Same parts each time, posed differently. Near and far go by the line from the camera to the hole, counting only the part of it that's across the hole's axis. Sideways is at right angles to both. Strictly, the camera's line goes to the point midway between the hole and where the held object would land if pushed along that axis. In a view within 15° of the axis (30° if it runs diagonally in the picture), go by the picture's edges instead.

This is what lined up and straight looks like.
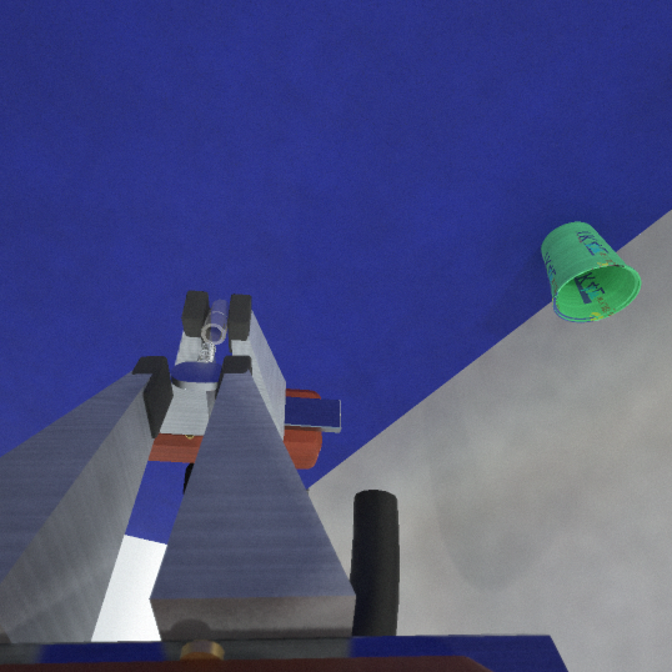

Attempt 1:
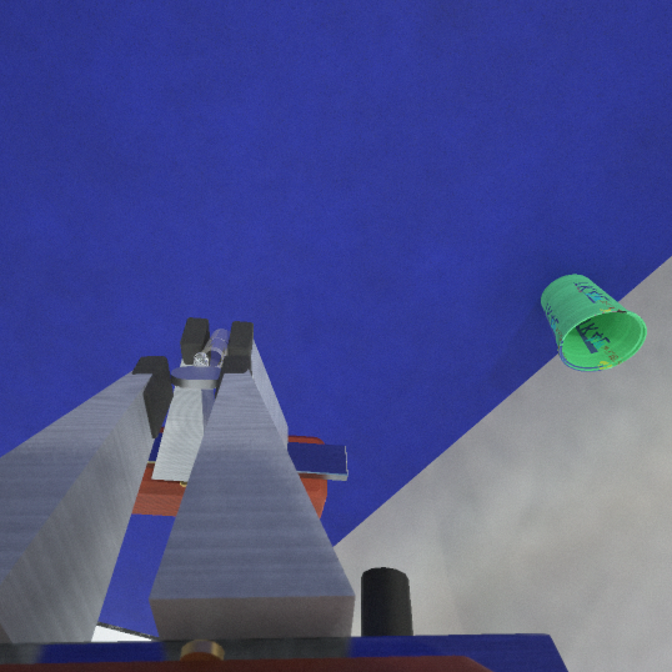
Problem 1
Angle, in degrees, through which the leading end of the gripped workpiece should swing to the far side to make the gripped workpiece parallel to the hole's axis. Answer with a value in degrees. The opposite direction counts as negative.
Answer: -6

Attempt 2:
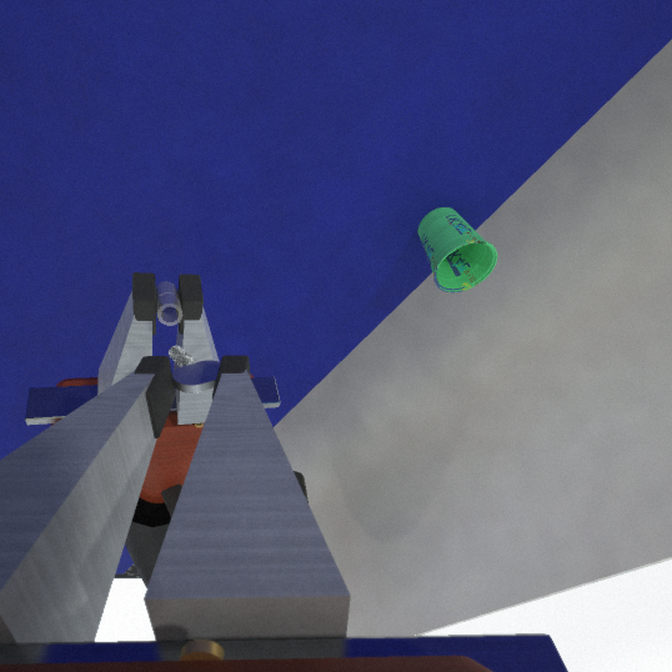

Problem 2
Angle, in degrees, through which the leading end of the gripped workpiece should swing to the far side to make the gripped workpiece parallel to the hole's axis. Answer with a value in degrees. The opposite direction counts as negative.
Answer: 2

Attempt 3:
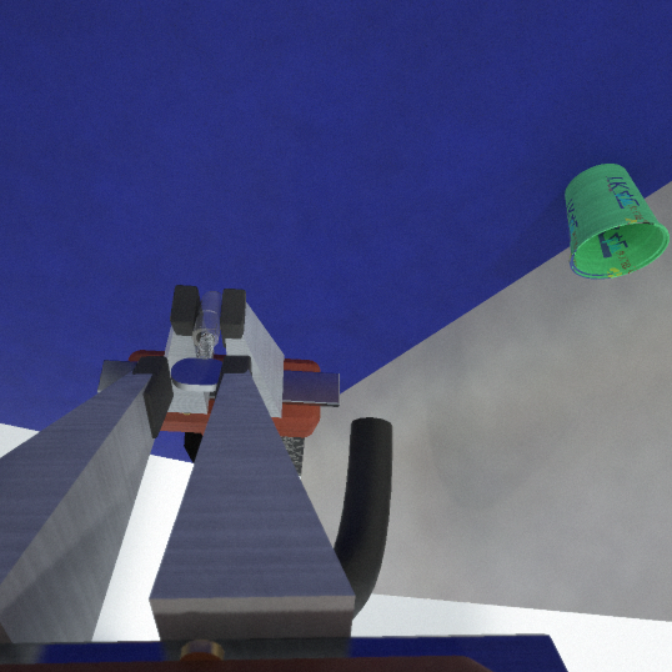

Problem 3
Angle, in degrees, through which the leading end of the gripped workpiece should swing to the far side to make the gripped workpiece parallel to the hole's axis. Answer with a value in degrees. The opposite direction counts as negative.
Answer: -1

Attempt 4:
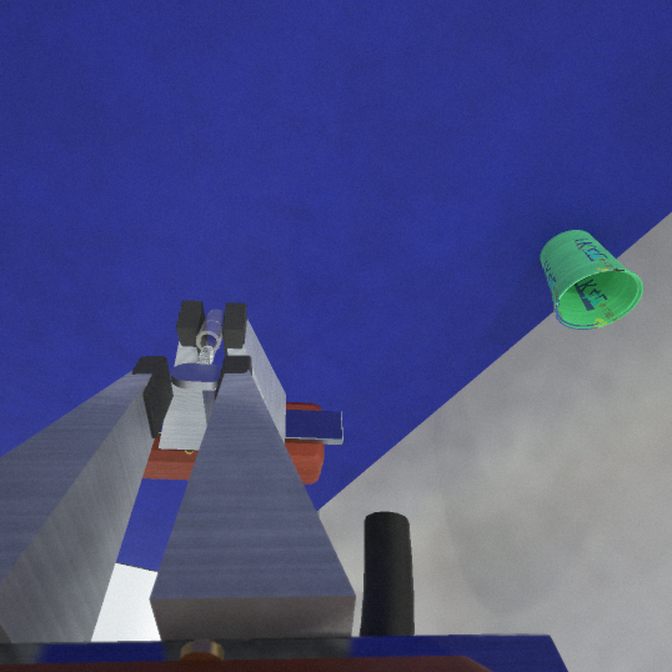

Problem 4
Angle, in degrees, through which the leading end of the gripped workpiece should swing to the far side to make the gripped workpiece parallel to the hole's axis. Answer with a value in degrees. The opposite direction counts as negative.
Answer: -1
